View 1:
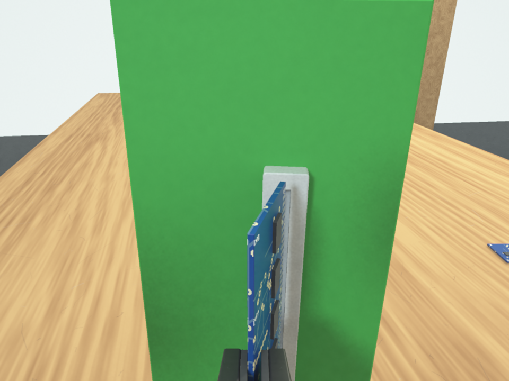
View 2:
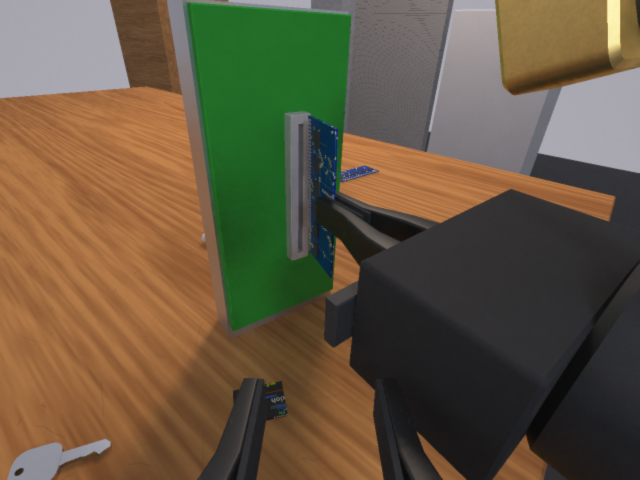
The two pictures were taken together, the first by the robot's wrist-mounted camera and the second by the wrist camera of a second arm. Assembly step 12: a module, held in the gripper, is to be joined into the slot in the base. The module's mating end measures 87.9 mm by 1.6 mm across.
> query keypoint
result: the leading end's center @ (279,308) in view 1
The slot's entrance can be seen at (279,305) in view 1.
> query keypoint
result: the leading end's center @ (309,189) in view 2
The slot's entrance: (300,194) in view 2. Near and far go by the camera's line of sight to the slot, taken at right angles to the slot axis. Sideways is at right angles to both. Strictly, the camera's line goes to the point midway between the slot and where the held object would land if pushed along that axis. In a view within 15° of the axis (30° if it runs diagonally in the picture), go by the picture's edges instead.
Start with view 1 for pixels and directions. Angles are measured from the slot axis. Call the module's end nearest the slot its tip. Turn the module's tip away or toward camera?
toward
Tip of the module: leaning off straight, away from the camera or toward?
Away
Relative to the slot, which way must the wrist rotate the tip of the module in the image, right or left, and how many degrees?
Left, 11 degrees
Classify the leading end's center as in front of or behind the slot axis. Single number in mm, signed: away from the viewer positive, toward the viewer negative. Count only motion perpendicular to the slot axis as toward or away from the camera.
-7.6
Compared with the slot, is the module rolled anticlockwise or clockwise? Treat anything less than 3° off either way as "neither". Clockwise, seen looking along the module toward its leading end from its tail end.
neither
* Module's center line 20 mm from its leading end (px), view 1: (264,351)
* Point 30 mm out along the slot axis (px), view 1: (278,371)
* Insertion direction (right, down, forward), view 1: [0.07, -0.37, 0.92]
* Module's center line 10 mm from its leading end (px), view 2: (316,195)
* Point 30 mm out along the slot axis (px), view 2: (327,212)
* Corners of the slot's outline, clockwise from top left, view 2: (298,124), (303,123), (302,251), (298,252)
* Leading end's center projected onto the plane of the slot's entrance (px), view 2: (300,183)
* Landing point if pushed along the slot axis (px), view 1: (279,287)
